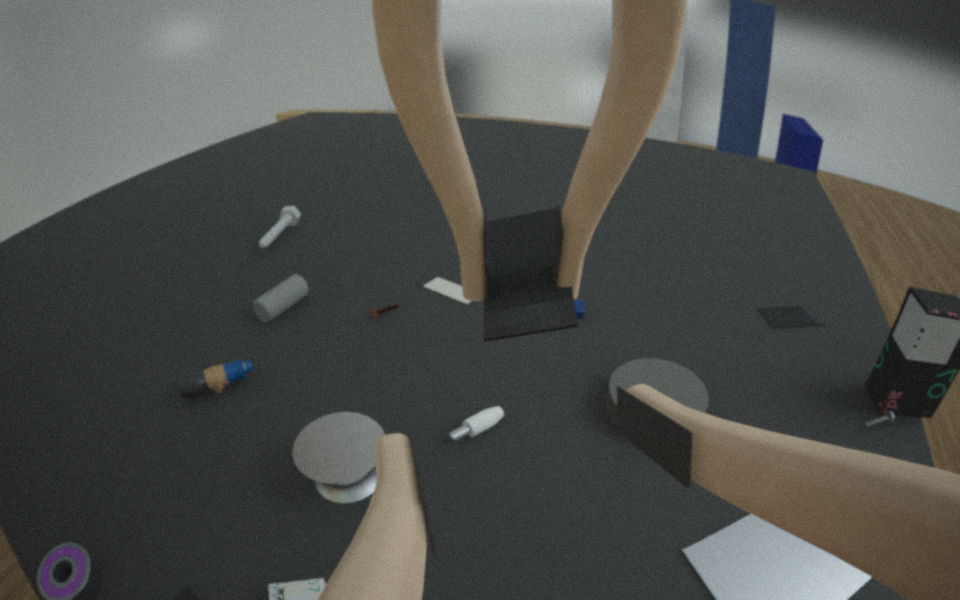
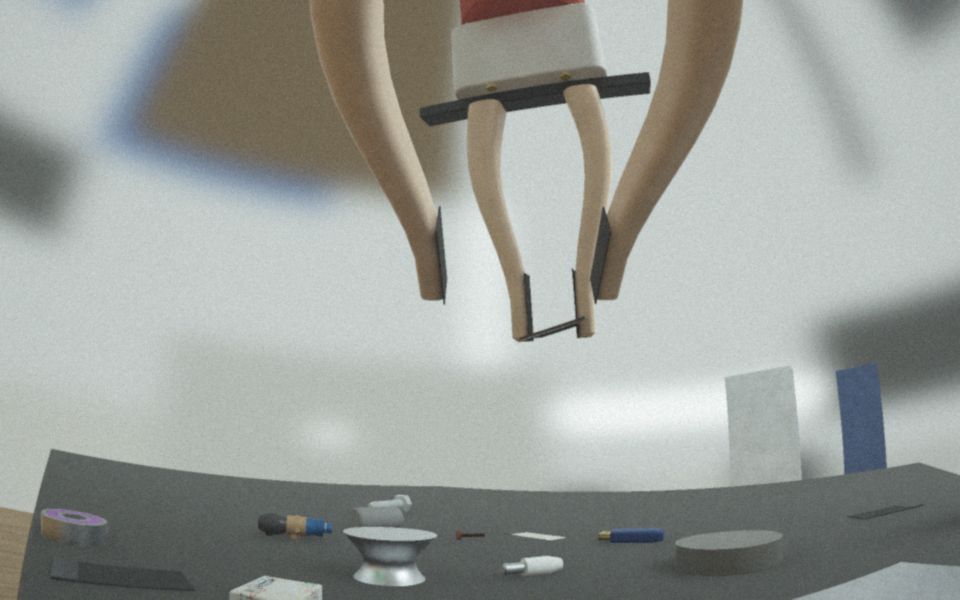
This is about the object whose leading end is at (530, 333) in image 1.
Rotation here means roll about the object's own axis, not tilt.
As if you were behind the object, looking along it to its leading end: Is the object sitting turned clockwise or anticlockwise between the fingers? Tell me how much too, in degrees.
Clockwise, 14°
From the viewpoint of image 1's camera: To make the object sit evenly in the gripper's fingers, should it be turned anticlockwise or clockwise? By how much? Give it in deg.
Clockwise, 14°
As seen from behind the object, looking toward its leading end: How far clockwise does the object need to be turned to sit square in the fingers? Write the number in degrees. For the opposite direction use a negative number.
-14
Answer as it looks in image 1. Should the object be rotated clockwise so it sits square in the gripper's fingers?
Yes
